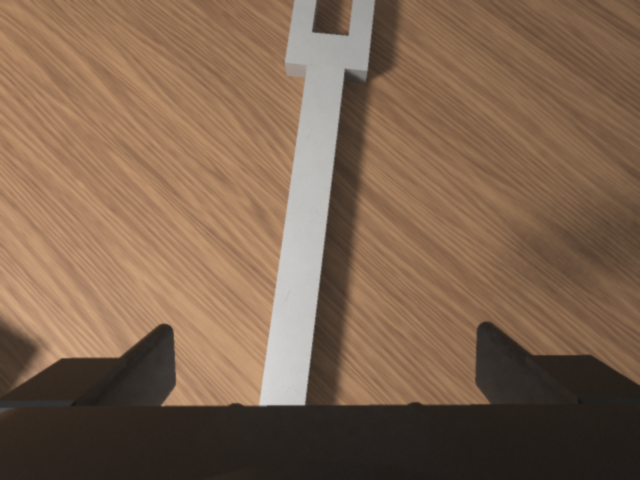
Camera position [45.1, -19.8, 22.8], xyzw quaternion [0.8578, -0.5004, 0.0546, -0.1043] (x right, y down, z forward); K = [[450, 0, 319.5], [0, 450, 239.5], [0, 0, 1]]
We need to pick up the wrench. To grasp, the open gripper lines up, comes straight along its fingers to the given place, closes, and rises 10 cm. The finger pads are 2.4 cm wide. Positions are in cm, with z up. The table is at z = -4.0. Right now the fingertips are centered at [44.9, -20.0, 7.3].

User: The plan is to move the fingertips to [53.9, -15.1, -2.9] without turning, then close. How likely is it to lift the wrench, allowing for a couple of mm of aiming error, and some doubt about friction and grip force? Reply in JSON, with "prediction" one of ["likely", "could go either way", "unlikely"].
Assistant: {"prediction": "likely"}

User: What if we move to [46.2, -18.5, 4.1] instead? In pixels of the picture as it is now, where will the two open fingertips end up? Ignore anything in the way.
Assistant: [187, 308] and [430, 306]

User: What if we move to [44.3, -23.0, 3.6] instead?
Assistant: [259, 407] and [508, 406]
